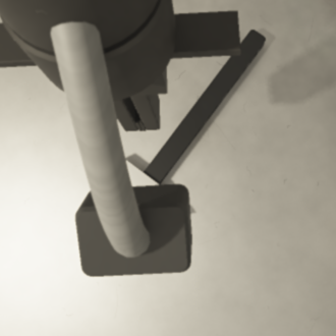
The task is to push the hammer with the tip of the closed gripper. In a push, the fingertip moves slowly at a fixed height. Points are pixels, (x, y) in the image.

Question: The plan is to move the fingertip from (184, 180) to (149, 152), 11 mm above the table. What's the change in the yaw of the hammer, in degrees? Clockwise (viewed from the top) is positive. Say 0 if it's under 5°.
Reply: -44
